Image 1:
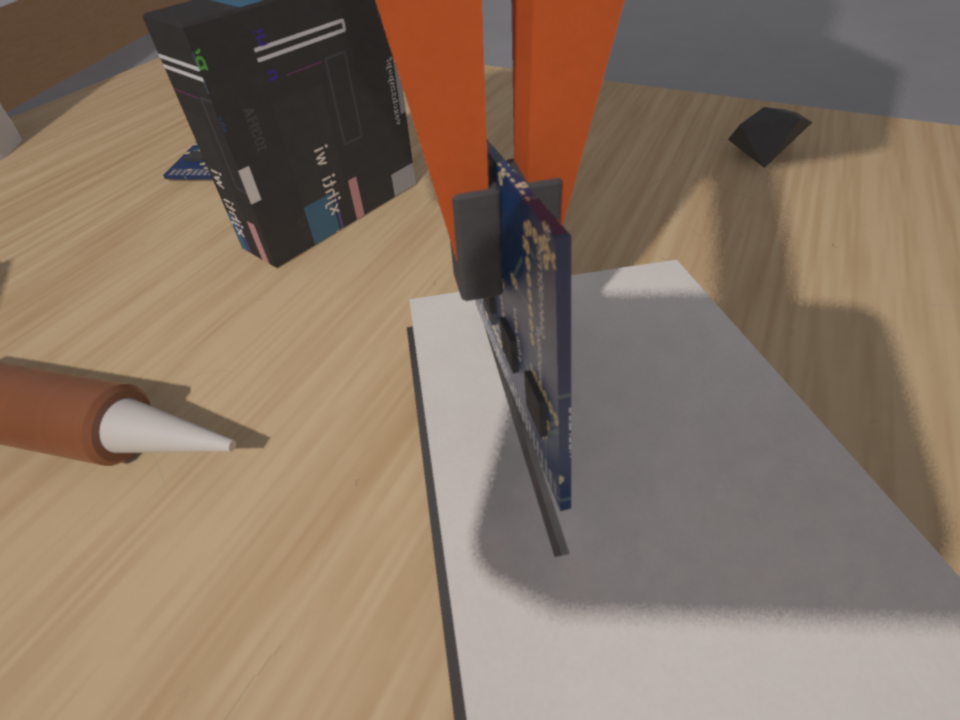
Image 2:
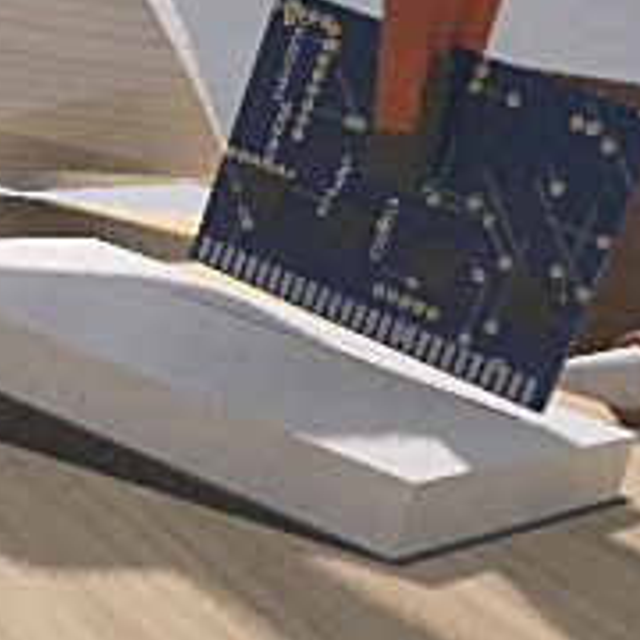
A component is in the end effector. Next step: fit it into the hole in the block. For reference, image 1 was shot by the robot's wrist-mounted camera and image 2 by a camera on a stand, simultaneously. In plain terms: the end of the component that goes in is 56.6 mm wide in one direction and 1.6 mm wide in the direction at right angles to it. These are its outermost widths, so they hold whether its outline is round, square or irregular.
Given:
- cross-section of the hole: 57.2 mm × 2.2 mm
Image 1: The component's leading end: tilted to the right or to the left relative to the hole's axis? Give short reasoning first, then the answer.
Leading end at (512, 383)
30 mm back along its center line: (498, 221)
If it were straight, that would be at (508, 227)
The difference has a component of 9.6 px to the left
At about 7.1 px/mm, that's 9.6 / 7.1 = 1.4 mm
Its rear end leans asin(1.4 / 30) = 3° that way, so its leading end points to the right
Final answer: right

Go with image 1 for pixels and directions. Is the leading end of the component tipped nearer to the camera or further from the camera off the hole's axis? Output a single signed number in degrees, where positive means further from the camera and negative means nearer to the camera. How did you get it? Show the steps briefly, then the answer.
Leading end at (512, 383)
30 mm back along its center line: (498, 221)
If it were straight, that would be at (508, 227)
The difference has a component of 6.8 px further from the camera
At about 3.32 px/mm, that's 6.8 / 3.32 = 2.0 mm
Its rear end leans asin(2.0 / 30) = 4° that way, so its leading end points nearer to the camera
Final answer: -4

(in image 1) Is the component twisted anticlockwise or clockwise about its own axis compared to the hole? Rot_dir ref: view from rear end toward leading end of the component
anticlockwise

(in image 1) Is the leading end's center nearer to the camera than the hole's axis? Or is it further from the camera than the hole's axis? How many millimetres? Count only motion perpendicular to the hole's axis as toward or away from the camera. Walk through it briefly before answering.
Image 1: leading end at (512, 383), hole at (515, 407)
Image 2: leading end at (357, 332), hole at (334, 350)
Let g be the gap along the axis, d the offset away from image 1's camera, and s the offset to the right in image 1
s ≈ -0.4 mm
In image 1 it looks 4.3 mm out along the axis: 0.69 g + 0.72 d = 4.3
In image 2 it looks 3.1 mm out along the axis: 0.98 g - 0.12 d - 0.15 s = 3.1
Solving: g = 3.4 mm, d = 2.7 mm
Final answer: 2.7 mm further

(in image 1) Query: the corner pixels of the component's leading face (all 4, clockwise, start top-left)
(476, 306), (483, 305), (569, 504), (558, 507)

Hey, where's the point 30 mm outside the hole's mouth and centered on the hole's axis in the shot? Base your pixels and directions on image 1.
(512, 258)

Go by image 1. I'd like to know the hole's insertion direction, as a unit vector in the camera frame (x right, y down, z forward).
[0.06, 0.75, 0.66]

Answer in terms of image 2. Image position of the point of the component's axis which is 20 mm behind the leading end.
(409, 193)

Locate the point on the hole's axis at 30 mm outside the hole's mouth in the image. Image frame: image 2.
(394, 135)

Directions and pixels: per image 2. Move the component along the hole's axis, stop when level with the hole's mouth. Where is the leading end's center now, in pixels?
(350, 356)

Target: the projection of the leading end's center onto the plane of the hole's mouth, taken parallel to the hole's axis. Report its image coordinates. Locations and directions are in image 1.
(512, 397)
